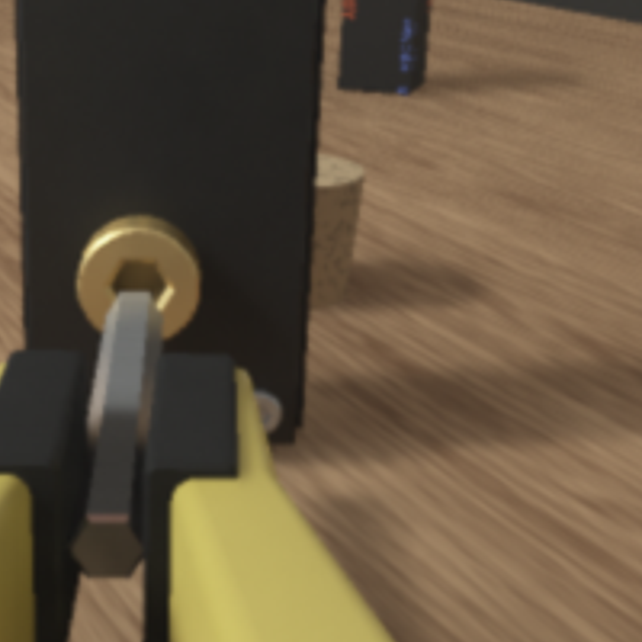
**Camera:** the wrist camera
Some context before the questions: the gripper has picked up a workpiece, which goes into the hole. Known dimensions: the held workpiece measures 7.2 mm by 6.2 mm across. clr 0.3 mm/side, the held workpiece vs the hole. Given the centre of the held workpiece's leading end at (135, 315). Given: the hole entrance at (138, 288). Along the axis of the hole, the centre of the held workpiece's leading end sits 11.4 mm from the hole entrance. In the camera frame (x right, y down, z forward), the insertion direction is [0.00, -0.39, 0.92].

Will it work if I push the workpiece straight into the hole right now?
Yes. It's lined up and straight, so slide it straight in.
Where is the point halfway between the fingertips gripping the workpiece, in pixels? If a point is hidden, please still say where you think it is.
(122, 449)
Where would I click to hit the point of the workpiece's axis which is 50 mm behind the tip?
(115, 481)
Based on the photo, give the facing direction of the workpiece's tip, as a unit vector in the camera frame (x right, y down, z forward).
[-0.02, -0.39, 0.92]
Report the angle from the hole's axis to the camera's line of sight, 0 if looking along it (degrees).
17 degrees
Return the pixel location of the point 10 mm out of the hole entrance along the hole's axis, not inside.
(134, 311)
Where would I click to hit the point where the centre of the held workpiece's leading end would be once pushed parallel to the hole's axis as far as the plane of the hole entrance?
(139, 288)
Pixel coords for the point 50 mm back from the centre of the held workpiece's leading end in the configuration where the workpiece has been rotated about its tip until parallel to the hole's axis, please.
(109, 481)
